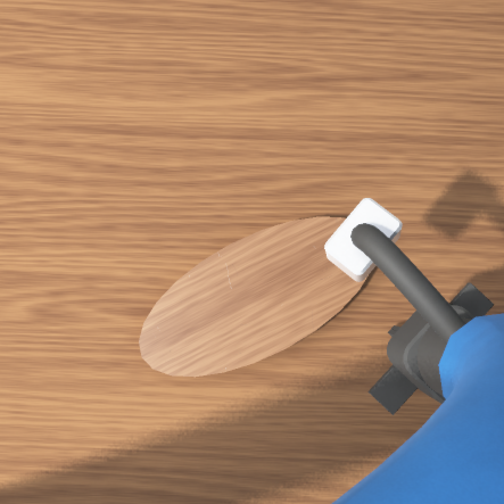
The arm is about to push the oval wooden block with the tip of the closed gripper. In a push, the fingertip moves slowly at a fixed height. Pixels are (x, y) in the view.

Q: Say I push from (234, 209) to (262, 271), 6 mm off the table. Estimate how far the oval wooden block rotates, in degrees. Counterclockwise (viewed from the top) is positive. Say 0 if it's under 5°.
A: -12
